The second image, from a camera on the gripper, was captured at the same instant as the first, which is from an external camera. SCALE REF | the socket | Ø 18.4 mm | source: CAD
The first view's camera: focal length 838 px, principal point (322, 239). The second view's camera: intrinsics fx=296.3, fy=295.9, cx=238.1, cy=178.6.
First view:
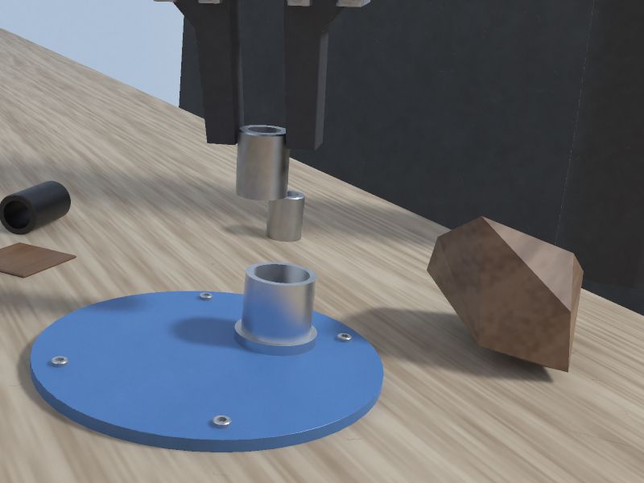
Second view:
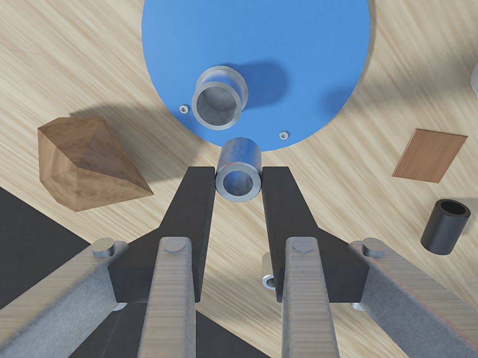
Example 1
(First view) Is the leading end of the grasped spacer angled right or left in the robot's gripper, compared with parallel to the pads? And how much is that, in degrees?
Left, 3 degrees
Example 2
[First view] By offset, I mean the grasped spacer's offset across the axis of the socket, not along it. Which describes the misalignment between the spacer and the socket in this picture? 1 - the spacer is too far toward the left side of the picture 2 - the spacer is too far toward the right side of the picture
1
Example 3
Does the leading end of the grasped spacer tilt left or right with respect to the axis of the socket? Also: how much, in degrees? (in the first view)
Right, 2 degrees
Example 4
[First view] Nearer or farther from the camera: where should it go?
nearer
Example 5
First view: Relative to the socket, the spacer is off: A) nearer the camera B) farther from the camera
B
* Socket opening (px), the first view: (281, 273)
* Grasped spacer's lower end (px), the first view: (261, 193)
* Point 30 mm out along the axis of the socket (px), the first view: (290, 181)
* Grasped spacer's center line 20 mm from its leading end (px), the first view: (264, 133)
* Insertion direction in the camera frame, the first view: [-0.10, 0.96, 0.28]
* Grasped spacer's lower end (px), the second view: (240, 156)
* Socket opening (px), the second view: (216, 106)
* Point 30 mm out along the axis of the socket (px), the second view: (205, 136)
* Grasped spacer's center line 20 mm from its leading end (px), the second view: (238, 182)
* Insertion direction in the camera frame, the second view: [0.08, -0.56, 0.83]
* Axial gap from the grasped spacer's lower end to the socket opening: 22 mm
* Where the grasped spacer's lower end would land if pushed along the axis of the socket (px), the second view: (243, 133)
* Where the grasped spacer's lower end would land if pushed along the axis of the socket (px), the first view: (256, 256)
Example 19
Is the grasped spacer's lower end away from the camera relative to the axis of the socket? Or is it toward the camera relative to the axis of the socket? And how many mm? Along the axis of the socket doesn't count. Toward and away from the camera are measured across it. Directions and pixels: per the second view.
Away, 9 mm
